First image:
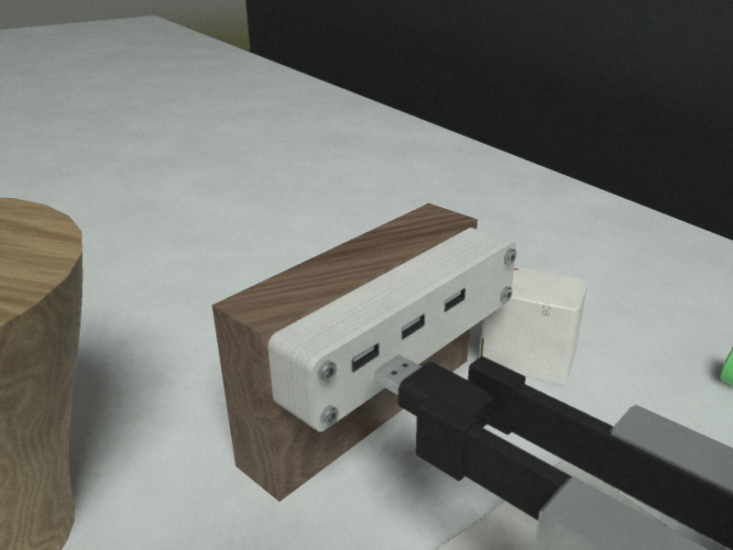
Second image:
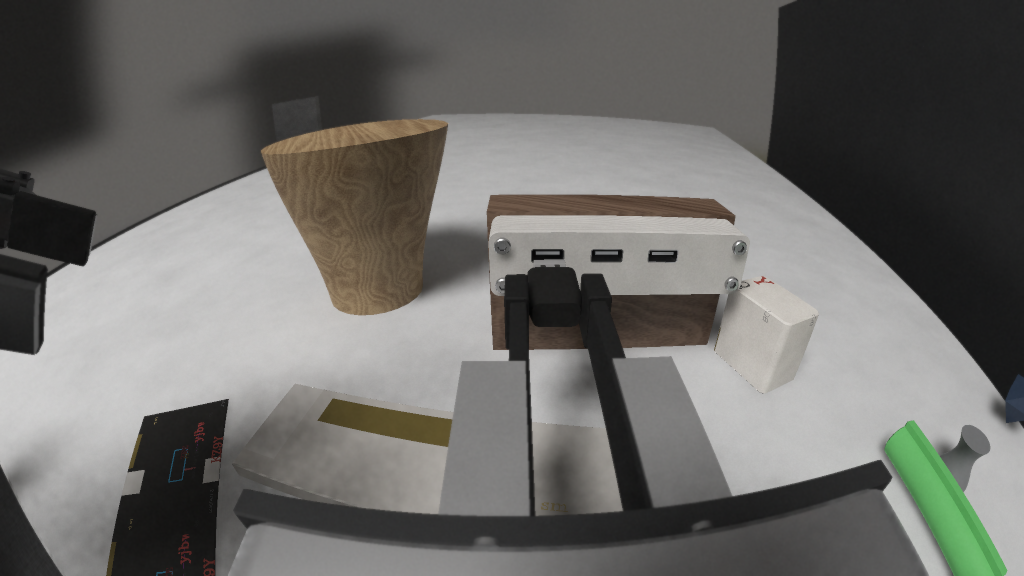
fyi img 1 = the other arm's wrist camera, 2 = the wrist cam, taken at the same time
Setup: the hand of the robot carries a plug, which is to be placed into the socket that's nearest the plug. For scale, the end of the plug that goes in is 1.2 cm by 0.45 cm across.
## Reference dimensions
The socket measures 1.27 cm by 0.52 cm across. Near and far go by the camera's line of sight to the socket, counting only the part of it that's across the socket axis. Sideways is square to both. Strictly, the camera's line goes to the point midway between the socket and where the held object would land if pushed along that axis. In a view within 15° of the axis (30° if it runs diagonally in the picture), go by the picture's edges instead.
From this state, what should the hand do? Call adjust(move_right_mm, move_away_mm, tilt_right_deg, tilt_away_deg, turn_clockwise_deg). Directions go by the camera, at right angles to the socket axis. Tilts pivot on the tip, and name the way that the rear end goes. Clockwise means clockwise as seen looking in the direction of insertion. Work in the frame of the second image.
adjust(-0.1, 0.3, 0, 0, 0)
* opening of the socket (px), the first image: (365, 357)
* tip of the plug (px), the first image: (386, 367)
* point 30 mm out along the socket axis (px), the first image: (437, 396)
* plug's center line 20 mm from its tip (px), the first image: (435, 394)
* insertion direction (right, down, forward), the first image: [-0.73, -0.33, 0.60]
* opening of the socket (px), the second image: (547, 255)
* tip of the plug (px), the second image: (549, 264)
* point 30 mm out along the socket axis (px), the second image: (552, 291)
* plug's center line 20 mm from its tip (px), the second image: (552, 289)
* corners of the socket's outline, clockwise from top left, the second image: (532, 250), (563, 249), (563, 261), (531, 261)
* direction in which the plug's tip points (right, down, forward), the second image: [0.01, -0.48, 0.88]
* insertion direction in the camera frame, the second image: [0.01, -0.48, 0.88]
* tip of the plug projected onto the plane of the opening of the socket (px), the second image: (547, 255)
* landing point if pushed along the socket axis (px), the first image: (365, 356)
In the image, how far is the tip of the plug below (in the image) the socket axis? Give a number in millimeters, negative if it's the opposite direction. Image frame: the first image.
-0.2
